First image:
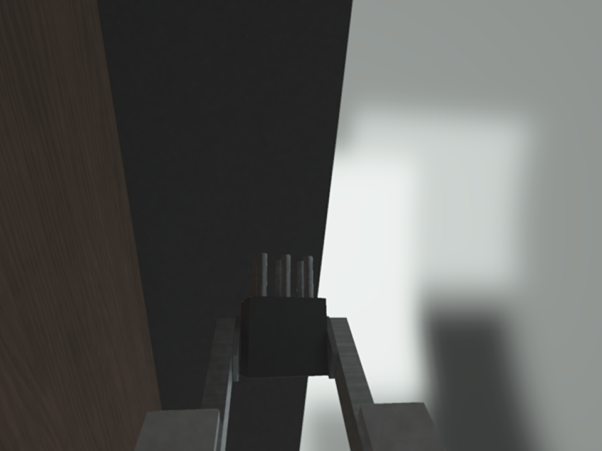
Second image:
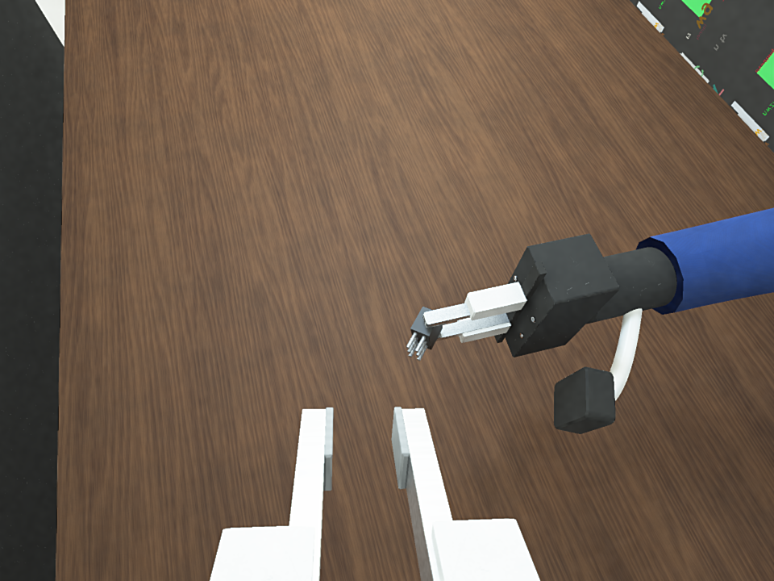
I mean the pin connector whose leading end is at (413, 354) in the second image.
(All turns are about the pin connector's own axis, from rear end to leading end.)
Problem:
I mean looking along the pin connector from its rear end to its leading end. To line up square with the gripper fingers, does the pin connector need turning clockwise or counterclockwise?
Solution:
counterclockwise

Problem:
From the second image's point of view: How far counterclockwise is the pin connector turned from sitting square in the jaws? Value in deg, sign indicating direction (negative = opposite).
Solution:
12

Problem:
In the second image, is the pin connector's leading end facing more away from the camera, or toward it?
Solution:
toward

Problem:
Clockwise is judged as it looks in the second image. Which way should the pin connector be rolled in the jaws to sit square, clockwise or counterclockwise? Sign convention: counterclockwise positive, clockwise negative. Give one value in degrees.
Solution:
-12
